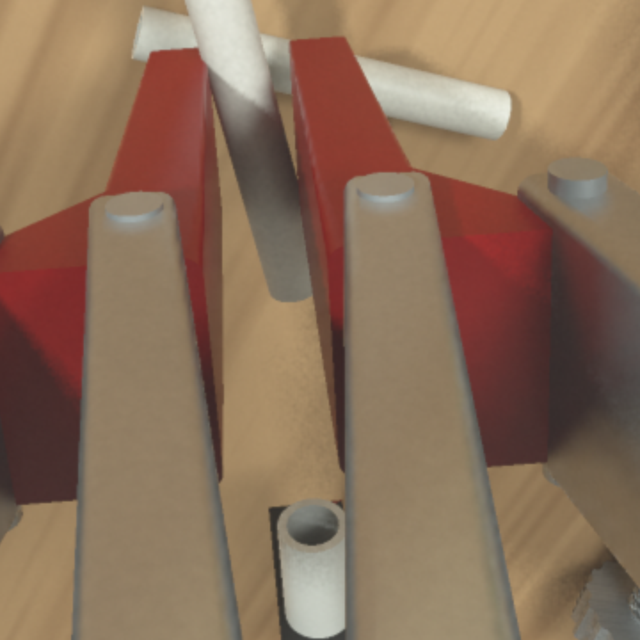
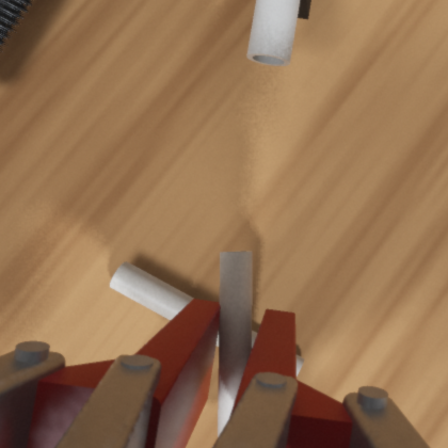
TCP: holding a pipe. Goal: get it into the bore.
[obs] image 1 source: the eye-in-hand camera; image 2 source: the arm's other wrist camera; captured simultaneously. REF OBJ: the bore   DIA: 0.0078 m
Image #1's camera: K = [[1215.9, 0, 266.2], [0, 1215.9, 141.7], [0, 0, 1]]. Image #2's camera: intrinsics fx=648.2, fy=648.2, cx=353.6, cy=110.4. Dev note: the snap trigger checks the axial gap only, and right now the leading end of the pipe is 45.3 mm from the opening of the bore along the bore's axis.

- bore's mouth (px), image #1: [312, 524]
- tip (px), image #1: [295, 284]
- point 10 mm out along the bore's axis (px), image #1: [309, 475]
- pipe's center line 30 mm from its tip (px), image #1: [240, 81]
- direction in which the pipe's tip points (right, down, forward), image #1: [0.23, 0.84, 0.50]
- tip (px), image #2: [236, 251]
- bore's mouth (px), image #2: [268, 60]
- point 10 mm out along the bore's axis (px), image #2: [261, 100]
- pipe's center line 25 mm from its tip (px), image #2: [235, 369]
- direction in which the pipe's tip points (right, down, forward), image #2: [-0.02, -0.98, 0.18]
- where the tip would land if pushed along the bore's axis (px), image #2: [267, 58]
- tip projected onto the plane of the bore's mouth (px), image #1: [314, 535]
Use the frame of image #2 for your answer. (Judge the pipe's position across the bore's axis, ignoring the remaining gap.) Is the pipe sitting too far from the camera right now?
No
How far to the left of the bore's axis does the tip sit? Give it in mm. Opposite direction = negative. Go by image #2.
0.2
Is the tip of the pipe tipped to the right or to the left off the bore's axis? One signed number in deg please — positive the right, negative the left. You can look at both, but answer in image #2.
-9
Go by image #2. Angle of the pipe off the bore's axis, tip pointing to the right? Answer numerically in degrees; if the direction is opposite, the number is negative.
-9
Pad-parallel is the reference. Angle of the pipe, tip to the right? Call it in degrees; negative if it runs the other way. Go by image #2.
-9
